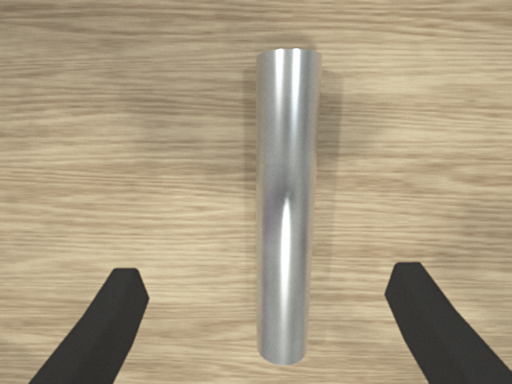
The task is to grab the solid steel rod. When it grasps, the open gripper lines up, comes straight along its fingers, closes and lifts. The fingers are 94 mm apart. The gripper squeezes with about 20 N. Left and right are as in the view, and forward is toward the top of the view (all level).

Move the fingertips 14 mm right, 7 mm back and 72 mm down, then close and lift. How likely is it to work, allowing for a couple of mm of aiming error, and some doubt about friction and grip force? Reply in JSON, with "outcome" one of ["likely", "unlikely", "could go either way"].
{"outcome": "unlikely"}

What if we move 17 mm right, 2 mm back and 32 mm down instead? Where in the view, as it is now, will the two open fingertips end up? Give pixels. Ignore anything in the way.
(204, 253) and (394, 249)

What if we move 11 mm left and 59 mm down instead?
(164, 228) and (325, 225)
